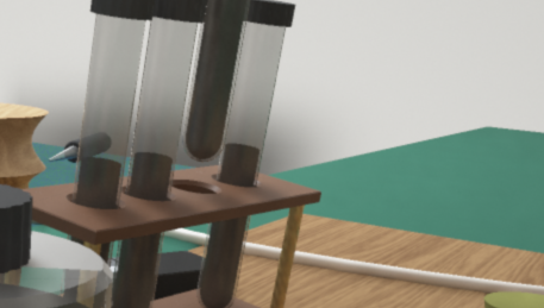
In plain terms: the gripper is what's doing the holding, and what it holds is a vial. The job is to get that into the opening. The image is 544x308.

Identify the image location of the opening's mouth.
(194, 186)
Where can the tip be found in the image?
(200, 161)
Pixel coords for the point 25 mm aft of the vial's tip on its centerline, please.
(212, 87)
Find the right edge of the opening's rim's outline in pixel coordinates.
(217, 190)
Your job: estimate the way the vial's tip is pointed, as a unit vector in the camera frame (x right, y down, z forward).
[-0.13, 0.94, 0.32]
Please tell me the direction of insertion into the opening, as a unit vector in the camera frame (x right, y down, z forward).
[-0.13, 0.94, 0.32]
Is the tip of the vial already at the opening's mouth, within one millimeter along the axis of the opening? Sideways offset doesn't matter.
no
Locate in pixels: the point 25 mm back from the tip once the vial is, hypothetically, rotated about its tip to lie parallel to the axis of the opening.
(212, 87)
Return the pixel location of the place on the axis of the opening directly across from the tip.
(198, 160)
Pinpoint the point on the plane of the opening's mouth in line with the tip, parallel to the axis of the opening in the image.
(195, 186)
